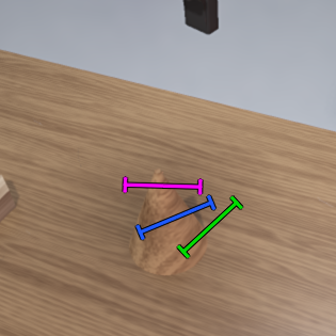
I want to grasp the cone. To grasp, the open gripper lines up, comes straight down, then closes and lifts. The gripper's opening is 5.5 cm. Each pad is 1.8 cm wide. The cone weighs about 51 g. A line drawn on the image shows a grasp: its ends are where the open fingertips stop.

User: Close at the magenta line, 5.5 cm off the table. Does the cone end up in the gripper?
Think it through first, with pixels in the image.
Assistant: Open fingertips: (125, 184) and (200, 186)
Way in: clear.
The fingers overlap it by 2.5 cm from their tips.
Width at the pads: 2.1 cm
Once gripped, the pads press on it about 20° from head-on.
Weight: about 51 g
Center of mass: (165, 225), 0.5 cm horizontally from the middle of where it's gripped
The pads can hold that.
Answer: Yes
